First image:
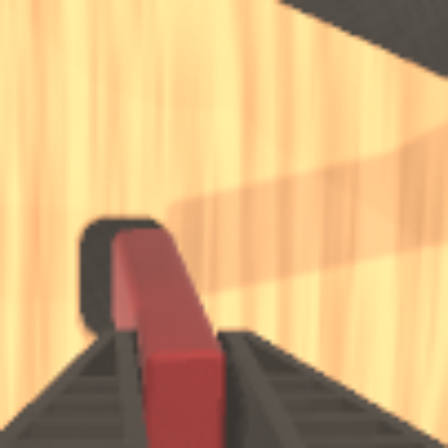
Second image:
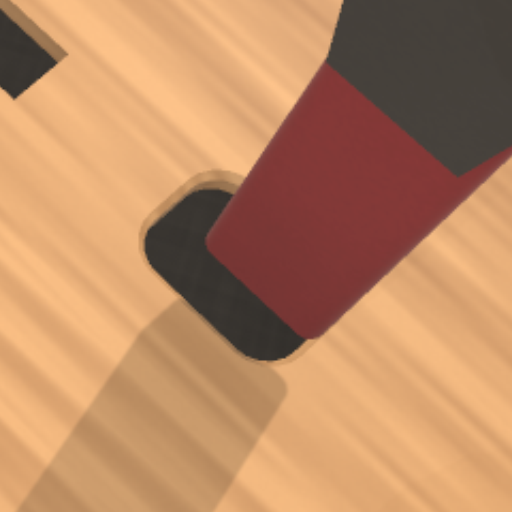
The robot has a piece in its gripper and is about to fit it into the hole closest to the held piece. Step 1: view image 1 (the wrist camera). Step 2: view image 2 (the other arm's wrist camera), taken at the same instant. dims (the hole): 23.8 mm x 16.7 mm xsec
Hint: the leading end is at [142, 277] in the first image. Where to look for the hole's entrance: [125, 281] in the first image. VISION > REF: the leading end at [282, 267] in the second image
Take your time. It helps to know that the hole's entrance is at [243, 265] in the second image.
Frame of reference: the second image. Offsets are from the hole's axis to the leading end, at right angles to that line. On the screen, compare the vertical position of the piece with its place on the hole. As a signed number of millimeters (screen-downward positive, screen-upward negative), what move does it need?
-4.8 mm
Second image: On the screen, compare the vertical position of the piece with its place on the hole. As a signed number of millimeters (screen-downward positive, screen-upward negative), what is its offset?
+4.8 mm
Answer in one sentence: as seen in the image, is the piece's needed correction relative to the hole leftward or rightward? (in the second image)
Its needed correction is leftward.
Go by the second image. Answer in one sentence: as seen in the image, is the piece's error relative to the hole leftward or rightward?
Its error is rightward.
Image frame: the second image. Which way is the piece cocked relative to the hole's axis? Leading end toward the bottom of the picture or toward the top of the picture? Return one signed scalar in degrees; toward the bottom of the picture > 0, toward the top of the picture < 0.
-1.5
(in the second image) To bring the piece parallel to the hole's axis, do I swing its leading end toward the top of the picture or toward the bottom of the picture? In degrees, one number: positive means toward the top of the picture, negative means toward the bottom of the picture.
-1.5
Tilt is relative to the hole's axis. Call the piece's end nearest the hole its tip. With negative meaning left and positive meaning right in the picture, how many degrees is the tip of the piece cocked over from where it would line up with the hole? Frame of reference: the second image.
1.9°
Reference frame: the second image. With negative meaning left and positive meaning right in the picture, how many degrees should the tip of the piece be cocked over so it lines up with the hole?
-1.9°
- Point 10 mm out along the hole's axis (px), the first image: [126, 297]
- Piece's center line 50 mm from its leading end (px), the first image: [173, 379]
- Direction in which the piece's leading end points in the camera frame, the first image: [-0.04, -0.24, 0.97]
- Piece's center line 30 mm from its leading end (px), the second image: [379, 153]
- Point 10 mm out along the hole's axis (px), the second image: [270, 232]
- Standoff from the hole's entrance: 10.9 mm
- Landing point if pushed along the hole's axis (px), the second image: [252, 301]
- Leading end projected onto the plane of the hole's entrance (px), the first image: [140, 260]
